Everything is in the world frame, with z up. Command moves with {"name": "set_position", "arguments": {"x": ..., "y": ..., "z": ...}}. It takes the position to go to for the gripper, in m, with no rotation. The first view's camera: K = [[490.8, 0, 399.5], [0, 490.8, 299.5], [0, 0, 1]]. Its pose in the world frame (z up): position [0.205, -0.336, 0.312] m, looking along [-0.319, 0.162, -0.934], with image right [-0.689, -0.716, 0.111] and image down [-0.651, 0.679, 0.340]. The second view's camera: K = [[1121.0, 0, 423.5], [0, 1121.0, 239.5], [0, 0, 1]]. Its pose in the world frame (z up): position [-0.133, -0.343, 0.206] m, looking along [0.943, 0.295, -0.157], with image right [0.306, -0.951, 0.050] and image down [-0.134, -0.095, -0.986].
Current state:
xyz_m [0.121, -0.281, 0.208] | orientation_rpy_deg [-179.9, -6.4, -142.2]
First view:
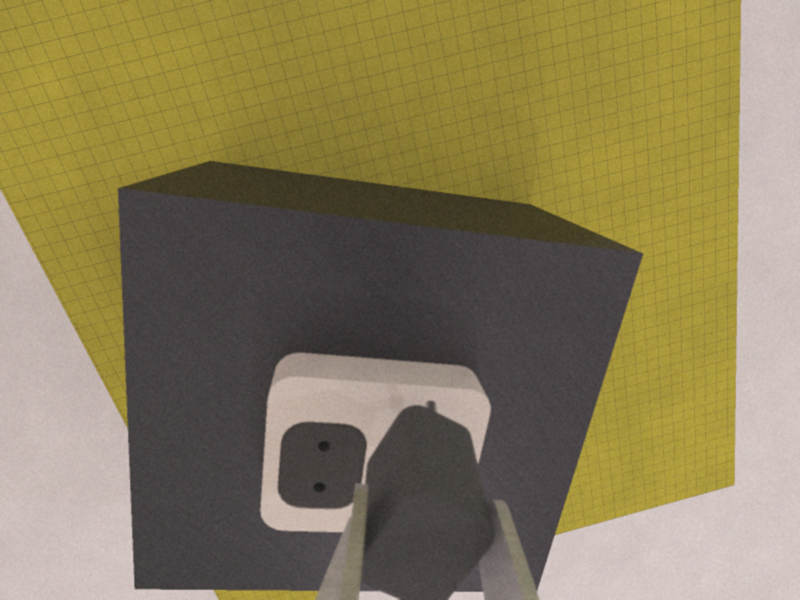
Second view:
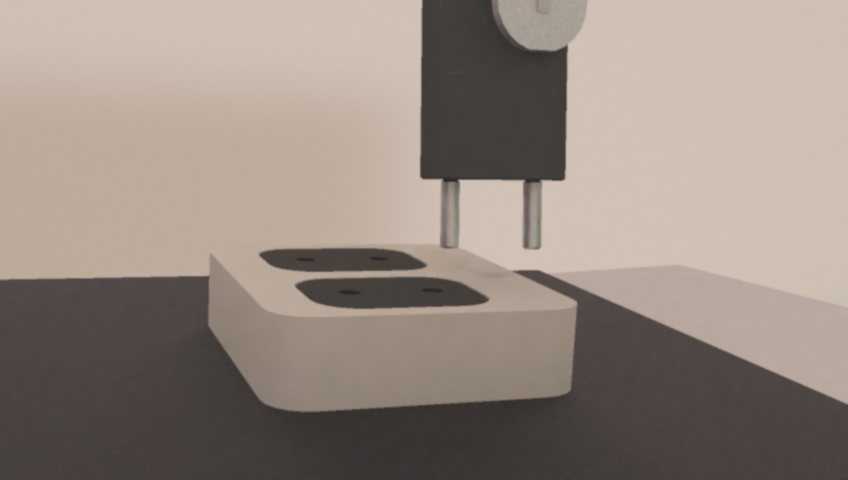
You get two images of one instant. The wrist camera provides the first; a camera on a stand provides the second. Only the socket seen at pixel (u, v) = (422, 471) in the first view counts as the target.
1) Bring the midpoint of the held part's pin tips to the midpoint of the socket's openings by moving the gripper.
{"name": "set_position", "arguments": {"x": 0.099, "y": -0.265, "z": 0.200}}
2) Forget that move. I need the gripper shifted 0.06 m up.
{"name": "set_position", "arguments": {"x": 0.121, "y": -0.281, "z": 0.268}}
